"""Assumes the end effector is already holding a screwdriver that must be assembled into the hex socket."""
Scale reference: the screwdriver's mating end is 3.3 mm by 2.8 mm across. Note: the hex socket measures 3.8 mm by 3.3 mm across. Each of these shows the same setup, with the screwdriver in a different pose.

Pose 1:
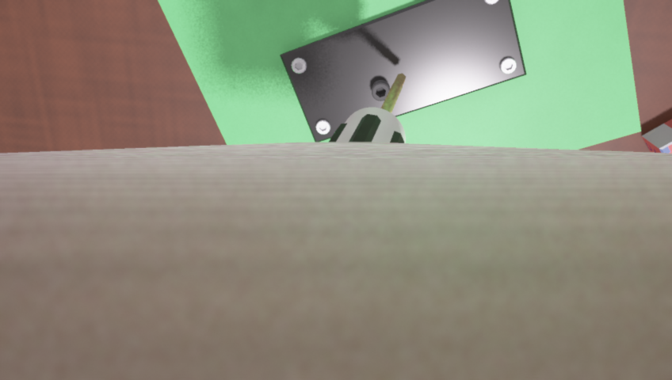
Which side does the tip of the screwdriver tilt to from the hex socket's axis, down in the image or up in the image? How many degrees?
up, 3.3°
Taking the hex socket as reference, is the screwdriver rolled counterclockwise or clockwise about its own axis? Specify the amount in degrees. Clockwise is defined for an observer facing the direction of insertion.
clockwise, 2.8°
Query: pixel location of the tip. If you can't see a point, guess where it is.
(401, 77)
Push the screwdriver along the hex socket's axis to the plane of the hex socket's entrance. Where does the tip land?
(400, 74)

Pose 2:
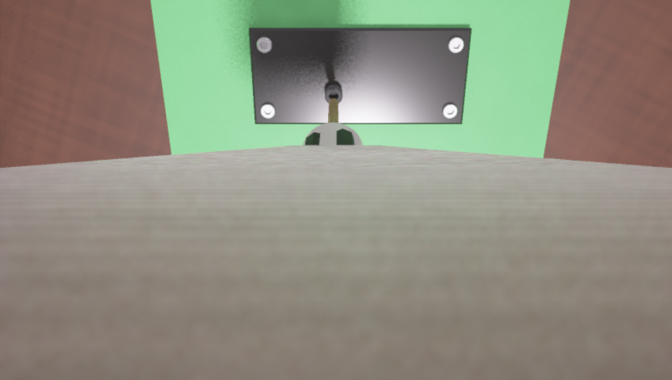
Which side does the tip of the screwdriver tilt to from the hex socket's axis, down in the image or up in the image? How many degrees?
down, 0.1°
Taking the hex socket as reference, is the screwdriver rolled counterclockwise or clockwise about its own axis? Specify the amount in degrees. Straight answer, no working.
0.0°
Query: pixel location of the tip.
(333, 102)
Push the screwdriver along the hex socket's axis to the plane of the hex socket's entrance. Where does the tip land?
(333, 96)
